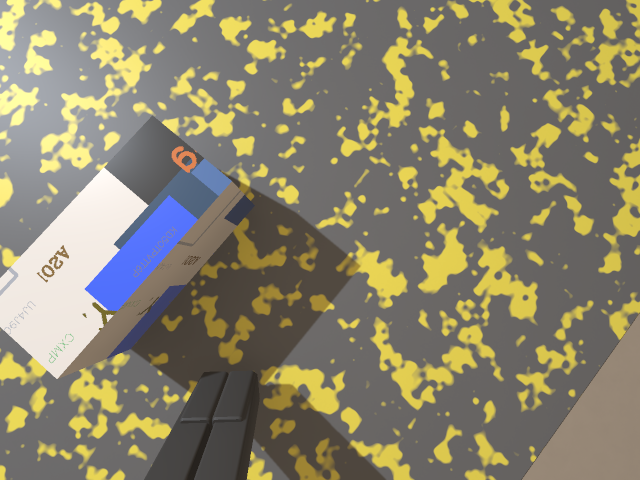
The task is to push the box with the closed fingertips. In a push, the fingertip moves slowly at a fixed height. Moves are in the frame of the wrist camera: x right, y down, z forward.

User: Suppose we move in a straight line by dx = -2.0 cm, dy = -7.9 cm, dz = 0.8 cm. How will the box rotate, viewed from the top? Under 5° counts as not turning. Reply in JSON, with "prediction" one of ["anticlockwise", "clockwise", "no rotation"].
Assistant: {"prediction": "anticlockwise"}
